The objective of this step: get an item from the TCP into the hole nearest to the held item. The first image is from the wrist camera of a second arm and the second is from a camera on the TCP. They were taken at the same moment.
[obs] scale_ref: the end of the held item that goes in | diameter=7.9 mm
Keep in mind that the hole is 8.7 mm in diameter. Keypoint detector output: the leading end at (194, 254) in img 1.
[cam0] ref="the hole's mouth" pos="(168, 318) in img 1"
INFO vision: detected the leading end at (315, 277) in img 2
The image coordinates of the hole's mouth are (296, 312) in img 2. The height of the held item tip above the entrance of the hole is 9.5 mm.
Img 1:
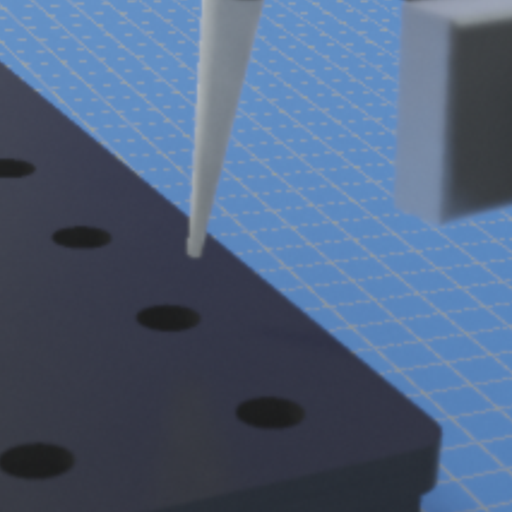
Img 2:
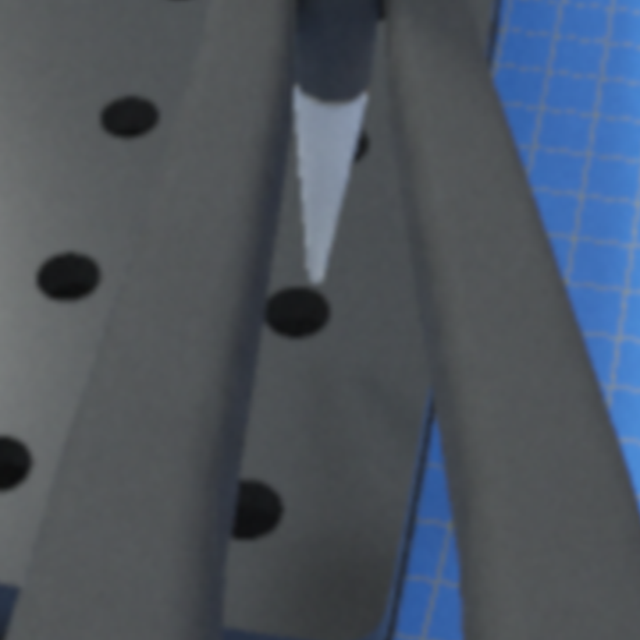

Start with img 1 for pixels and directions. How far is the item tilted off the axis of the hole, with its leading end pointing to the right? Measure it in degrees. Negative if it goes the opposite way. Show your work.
Leading end at (194, 254)
30 mm back along its center line: (226, 45)
If it were straight, that would be at (203, 40)
The difference has a component of 22.7 px to the right
At about 7.93 px/mm, that's 22.7 / 7.93 = 2.9 mm
Its rear end leans asin(2.9 / 30) = 6° that way, so its leading end points to the left
=> -6

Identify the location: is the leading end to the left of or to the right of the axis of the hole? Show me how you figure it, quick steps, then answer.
Leading end at (194, 254), hole at (168, 318)
Gap along the axis ≈ 9.5 mm
Pushed straight in, it lands at (191, 318)
Its miss has a component of 23.1 px to the right
Scale that way ≈ 7.53 px/mm
Offset = 23.1 / 7.53 = 3.1 mm
=> right
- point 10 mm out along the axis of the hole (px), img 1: (171, 250)
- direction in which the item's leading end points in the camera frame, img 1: [-0.22, 0.90, 0.37]
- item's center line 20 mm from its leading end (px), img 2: (323, 179)
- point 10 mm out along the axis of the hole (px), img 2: (294, 263)
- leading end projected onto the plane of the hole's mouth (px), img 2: (316, 322)
